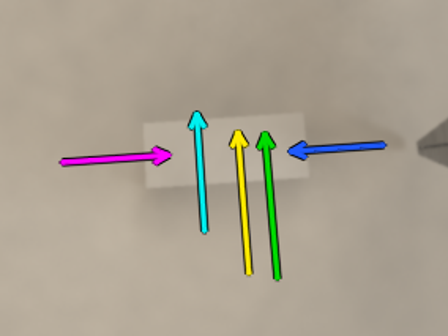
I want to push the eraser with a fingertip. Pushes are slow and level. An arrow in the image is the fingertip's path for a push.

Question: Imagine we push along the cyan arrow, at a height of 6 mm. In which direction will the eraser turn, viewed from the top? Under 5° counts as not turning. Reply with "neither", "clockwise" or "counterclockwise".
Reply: clockwise
